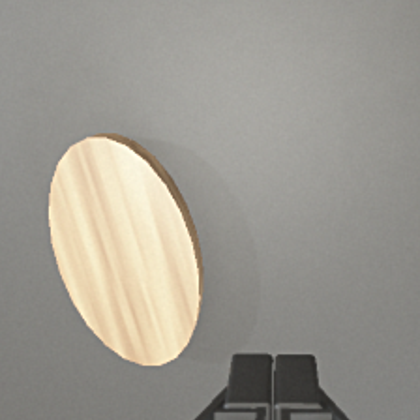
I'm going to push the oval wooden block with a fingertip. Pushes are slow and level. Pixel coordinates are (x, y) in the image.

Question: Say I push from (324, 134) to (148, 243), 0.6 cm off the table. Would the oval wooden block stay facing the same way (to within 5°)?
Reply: Yes.
